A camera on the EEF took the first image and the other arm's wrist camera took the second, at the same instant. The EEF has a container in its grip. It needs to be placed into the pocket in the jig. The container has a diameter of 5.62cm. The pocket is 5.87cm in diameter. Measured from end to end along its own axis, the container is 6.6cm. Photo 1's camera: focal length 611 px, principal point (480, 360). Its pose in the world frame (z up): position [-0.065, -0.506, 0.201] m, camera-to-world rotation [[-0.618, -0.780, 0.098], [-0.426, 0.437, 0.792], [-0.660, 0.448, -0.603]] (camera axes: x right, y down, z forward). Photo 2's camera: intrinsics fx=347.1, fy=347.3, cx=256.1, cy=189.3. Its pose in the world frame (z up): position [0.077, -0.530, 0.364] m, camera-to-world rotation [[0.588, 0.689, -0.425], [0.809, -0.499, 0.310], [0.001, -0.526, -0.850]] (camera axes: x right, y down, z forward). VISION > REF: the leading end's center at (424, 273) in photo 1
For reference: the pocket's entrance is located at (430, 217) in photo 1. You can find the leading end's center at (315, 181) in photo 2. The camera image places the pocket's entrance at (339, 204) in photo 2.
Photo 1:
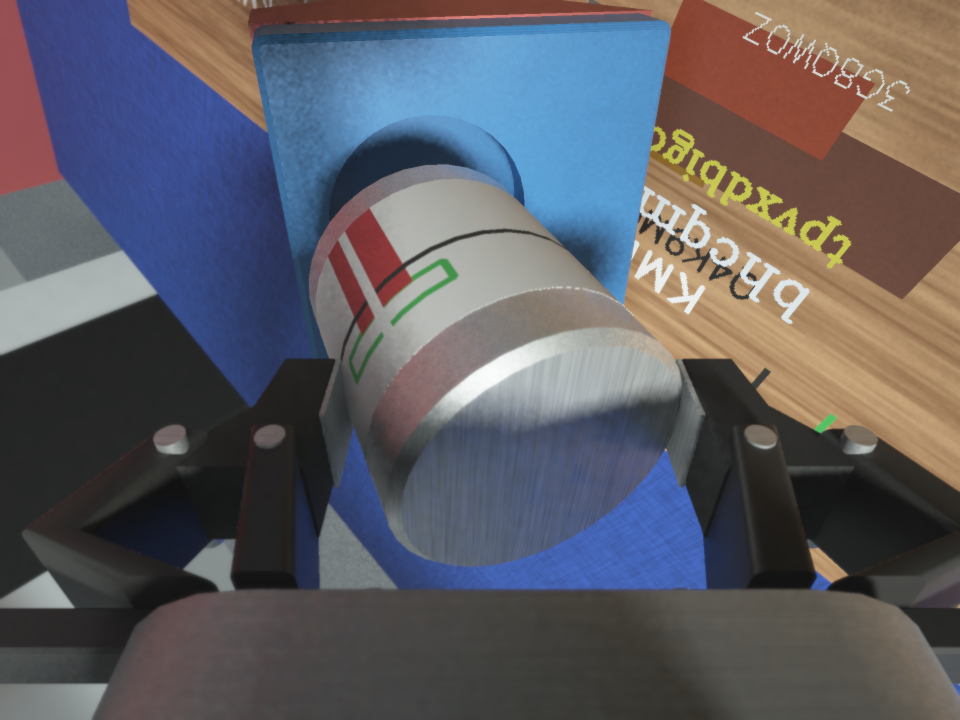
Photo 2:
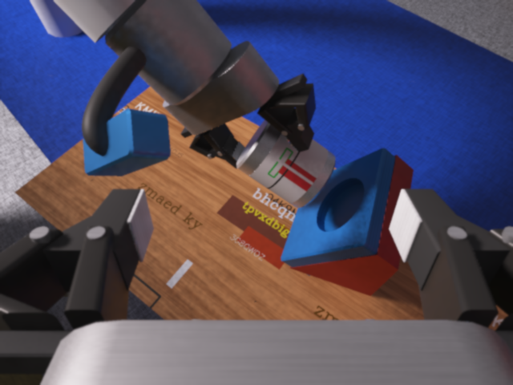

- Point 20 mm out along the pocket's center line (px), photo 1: (444, 247)
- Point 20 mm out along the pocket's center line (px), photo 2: (323, 192)
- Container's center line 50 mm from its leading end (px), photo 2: (269, 149)
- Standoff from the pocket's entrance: 37.2 mm
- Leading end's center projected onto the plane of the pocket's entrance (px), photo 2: (345, 204)
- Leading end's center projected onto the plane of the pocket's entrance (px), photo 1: (400, 212)

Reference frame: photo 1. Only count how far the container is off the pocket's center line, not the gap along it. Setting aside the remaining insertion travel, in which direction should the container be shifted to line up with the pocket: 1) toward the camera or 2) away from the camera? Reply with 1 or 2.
2

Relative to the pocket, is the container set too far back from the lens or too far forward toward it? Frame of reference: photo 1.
Too far forward toward the lens, 5.1 mm.

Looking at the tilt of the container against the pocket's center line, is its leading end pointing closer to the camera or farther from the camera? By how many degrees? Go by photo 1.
Closer, 6 degrees

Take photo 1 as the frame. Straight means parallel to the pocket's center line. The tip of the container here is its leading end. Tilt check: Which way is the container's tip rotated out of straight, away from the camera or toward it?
The tip is rotated 6° toward the camera.

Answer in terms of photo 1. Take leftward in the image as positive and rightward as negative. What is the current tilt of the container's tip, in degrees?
6°

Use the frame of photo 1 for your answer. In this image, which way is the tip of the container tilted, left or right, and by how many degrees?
Left, 6 degrees
